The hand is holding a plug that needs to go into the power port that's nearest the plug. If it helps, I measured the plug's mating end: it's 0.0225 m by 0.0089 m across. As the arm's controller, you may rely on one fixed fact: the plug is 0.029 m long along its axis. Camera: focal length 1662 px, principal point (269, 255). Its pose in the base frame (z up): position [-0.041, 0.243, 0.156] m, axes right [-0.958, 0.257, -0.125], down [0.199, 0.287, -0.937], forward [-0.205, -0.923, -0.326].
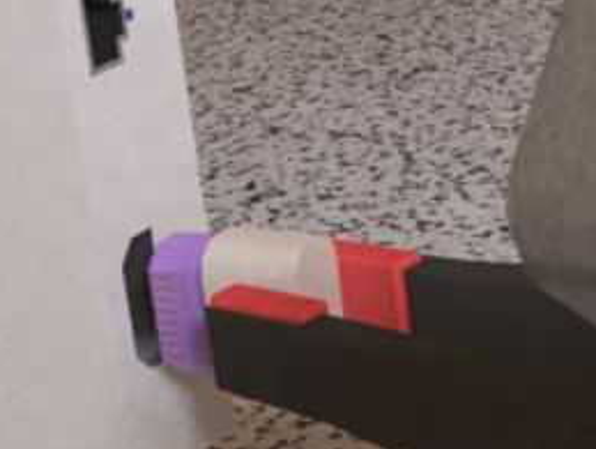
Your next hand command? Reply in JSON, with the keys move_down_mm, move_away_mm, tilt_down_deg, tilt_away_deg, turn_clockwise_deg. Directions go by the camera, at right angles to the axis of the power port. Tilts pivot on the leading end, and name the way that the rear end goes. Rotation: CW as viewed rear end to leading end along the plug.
{"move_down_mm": -0.2, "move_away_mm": -0.1, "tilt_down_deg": 0, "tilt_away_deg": 0, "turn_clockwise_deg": 0}
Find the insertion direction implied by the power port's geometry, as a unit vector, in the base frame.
[0.71, -0.71, 0.00]
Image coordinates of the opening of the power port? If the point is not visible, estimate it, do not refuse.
(145, 302)
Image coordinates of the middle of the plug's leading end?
(169, 305)
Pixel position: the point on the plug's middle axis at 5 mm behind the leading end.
(195, 307)
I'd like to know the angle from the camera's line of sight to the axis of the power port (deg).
55.4
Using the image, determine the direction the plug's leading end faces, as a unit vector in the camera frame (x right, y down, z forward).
[-0.86, -0.06, 0.51]
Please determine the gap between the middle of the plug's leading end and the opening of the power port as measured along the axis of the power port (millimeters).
4.8
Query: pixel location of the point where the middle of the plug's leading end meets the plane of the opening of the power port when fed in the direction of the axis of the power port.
(145, 303)
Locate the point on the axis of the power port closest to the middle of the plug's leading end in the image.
(169, 304)
